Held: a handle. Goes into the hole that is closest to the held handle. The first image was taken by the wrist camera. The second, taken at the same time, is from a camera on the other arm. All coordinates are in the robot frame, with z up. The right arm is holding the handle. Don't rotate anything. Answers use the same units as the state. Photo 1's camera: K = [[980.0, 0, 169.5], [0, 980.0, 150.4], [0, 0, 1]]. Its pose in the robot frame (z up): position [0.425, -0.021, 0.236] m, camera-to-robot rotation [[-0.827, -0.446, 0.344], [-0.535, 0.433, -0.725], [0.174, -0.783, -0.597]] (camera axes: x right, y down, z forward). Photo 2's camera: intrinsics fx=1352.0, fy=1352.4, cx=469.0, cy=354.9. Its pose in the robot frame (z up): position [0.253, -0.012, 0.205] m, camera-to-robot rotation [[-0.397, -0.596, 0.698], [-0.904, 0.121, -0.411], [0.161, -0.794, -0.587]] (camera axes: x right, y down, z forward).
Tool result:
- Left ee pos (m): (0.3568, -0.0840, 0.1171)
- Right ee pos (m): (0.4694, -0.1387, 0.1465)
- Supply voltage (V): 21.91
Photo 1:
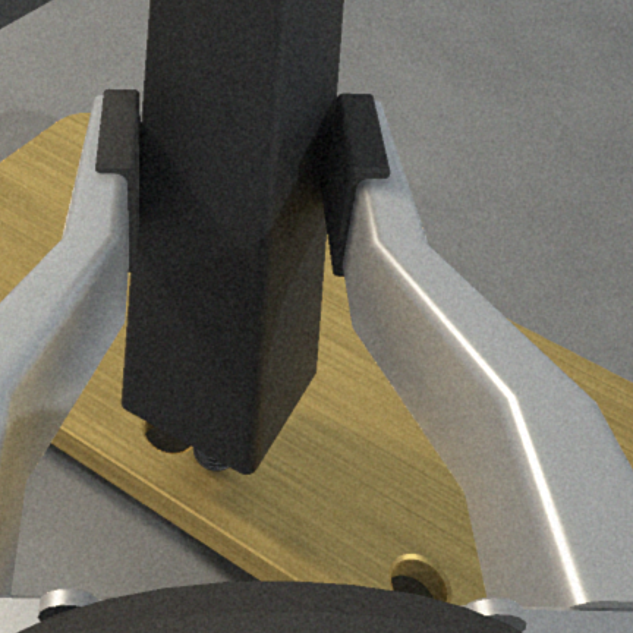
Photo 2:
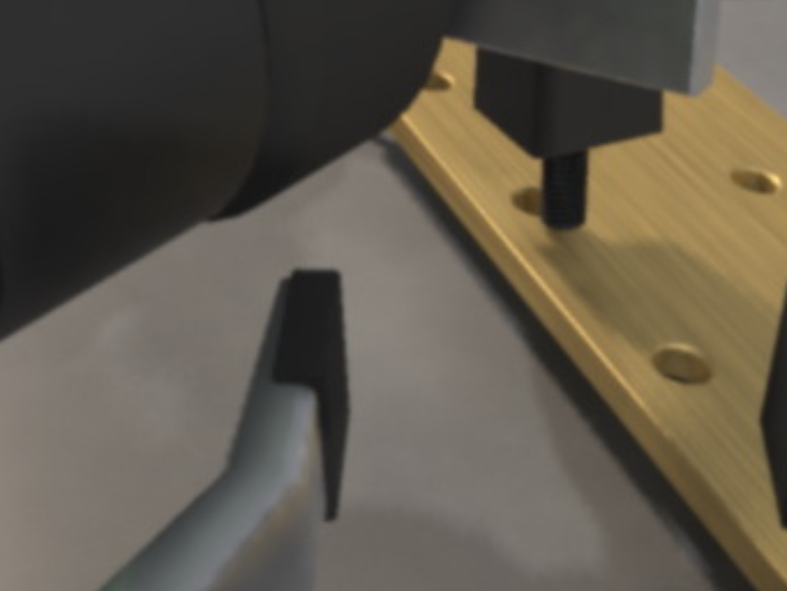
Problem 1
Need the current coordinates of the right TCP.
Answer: (0.4694, -0.1387, 0.1465)
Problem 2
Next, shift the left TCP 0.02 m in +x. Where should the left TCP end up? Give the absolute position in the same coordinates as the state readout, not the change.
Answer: (0.3768, -0.0840, 0.1171)
